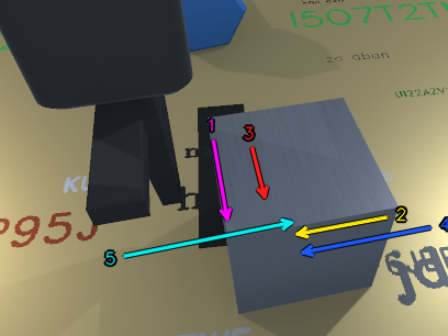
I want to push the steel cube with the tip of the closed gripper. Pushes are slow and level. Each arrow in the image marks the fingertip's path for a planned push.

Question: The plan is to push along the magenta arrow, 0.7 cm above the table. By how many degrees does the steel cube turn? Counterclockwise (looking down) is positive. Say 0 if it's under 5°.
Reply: 33

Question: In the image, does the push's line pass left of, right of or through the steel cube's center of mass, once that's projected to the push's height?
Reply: Left of it

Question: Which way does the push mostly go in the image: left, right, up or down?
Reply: down

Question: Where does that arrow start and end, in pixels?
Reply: From [213, 141] to [227, 218]
